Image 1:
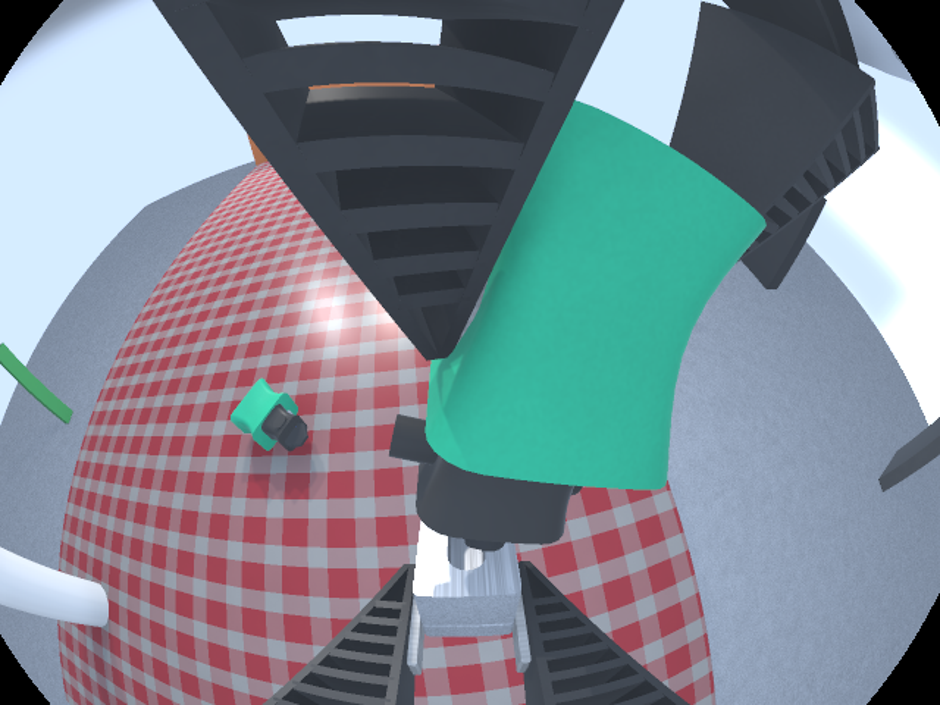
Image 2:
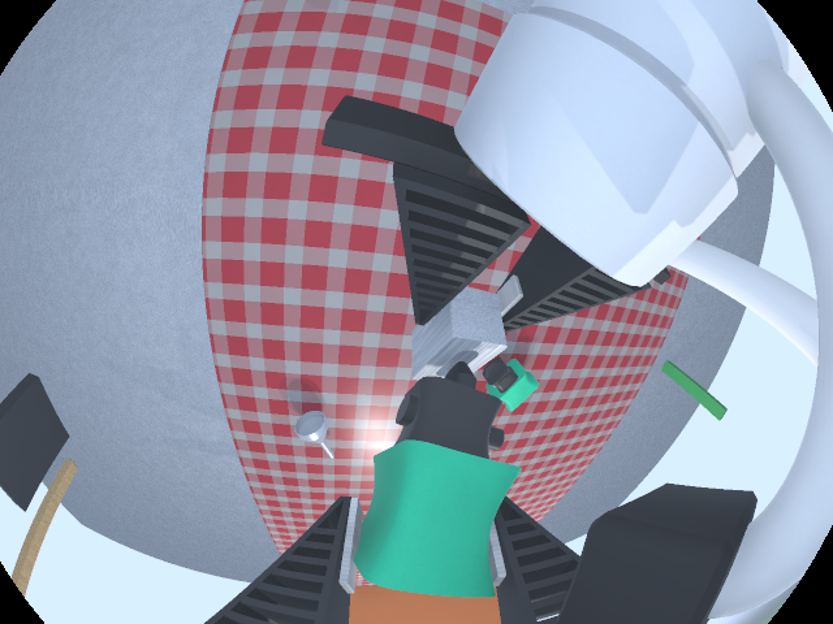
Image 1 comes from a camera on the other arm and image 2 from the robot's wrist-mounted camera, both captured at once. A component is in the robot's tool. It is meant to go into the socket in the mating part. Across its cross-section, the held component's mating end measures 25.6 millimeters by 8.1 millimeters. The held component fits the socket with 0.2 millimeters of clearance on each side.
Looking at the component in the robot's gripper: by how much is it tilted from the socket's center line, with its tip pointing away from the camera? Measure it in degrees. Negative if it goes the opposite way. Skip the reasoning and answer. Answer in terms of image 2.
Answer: 8

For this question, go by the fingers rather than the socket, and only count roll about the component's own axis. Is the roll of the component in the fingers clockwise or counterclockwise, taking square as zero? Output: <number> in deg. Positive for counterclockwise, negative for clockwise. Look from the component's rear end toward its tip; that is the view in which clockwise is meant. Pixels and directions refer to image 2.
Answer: -20

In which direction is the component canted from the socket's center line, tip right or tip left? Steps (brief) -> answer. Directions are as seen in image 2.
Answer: Tip at (457, 367)
50 mm back along its center line: (426, 502)
If it were straight, that would be at (466, 505)
The difference has a component of 38.5 px left
At about 3.16 px/mm, that's 38.5 / 3.16 = 12.2 mm
Its rear end leans asin(12.2 / 50) = 14° that way, so its tip points right
So: right

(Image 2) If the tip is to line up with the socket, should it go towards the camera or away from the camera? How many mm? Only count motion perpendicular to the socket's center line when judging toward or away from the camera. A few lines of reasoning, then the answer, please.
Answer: Image 2: tip at (457, 367), socket at (455, 364)
Image 1: tip at (470, 530), socket at (465, 527)
Let g be the gap along the axis, d the offset away from image 2's camera, and s the offset to the right in image 2
s ≈ 0.6 mm
In image 2 it looks 1.2 mm out along the axis: 0.92 g + 0.39 d = 1.2
In image 1 it looks 1.2 mm across the axis (right is positive): -0.5 d - 0.87 s = 1.2
Solving: g = 2.8 mm, d = -3.4 mm
So: away, 3.4 mm

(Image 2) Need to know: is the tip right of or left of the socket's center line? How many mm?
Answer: right, 0.6 mm

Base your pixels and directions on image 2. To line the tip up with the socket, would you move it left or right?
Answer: left

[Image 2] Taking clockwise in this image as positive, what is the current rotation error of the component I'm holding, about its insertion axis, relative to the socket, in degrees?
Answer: -3°

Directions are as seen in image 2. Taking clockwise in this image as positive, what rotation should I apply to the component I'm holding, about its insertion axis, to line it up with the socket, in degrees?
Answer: +3°
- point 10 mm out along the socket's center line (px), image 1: (465, 499)
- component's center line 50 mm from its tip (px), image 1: (549, 320)
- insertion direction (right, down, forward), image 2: [0.00, -0.84, 0.54]
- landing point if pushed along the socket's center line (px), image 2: (457, 361)
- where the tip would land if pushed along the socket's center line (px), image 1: (471, 537)

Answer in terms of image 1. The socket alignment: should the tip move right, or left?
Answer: left

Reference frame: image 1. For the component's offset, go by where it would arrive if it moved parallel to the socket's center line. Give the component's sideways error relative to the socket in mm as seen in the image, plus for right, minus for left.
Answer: +1.2 mm

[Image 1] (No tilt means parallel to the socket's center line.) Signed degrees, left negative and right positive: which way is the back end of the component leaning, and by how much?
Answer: +16°

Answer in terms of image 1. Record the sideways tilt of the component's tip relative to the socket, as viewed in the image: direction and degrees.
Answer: Left, 16°
